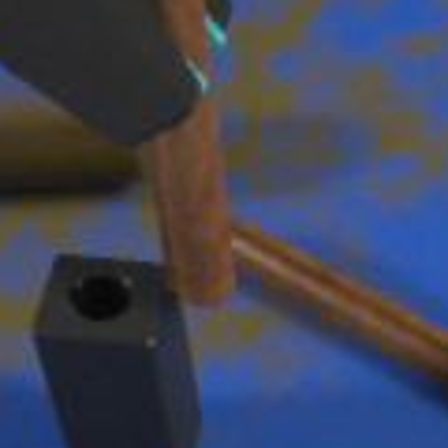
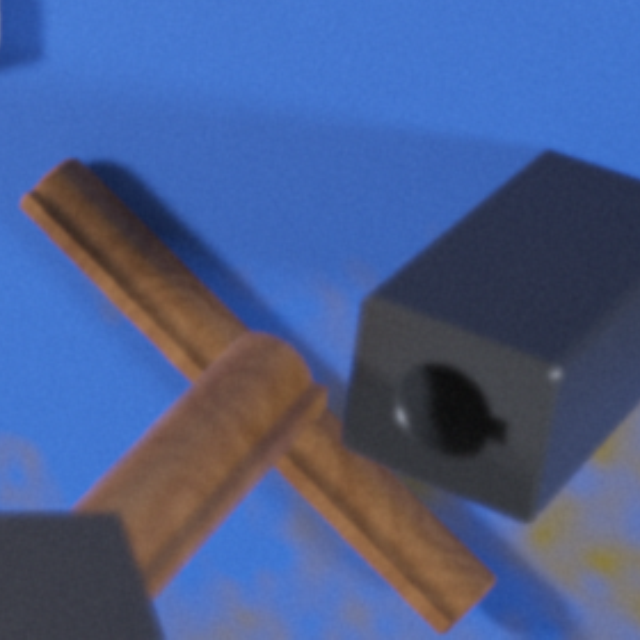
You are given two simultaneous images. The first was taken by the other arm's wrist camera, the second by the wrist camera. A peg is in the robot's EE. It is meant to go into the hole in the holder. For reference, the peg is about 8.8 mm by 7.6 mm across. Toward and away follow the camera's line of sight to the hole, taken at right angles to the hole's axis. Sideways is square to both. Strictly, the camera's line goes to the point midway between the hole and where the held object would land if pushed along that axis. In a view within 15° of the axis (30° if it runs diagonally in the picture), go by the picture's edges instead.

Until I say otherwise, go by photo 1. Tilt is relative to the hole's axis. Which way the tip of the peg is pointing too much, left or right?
It points too much to the left.
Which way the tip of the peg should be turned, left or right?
It should be turned to the right.
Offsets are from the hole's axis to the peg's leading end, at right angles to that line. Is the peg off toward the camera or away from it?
toward
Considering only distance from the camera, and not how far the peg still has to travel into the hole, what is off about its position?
It is too close to the camera
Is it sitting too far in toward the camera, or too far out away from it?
Too far in toward the camera
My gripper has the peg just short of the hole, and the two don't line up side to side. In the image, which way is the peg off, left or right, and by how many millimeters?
Right, 13.5 mm
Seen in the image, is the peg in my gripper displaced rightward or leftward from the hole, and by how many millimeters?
Rightward, 13.5 mm
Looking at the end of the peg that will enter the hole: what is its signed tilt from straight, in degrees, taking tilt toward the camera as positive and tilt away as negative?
7°
